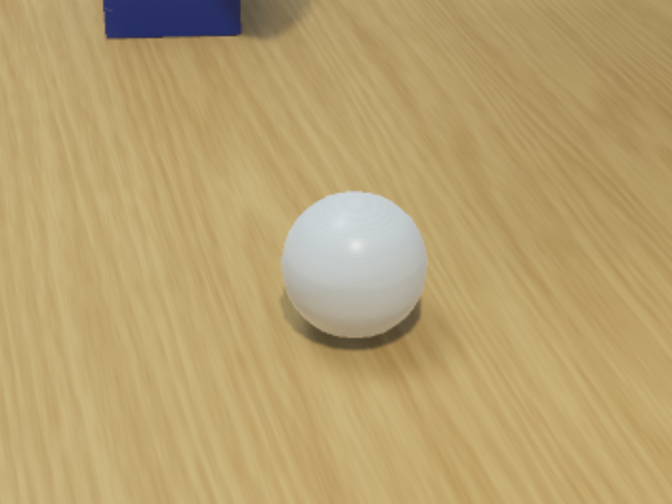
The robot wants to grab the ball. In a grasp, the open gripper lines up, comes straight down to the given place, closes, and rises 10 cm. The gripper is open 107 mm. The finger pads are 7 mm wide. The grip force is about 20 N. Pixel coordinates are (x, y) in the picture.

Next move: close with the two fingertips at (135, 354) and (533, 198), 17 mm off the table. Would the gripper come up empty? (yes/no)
no
